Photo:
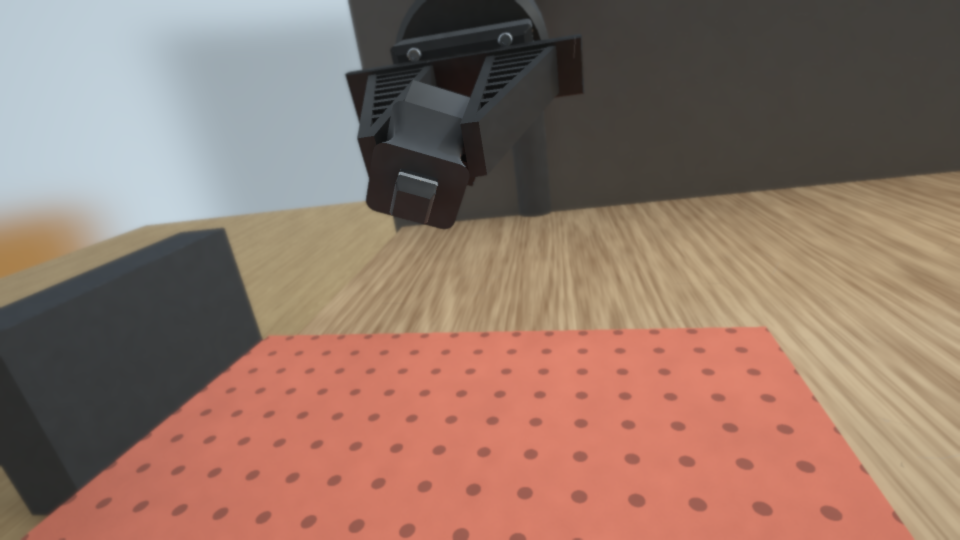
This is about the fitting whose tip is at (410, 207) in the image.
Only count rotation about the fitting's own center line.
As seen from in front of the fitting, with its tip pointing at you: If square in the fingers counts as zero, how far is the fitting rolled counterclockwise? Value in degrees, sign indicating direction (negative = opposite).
-26.3

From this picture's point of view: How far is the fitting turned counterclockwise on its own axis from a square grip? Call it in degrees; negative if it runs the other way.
-26.3
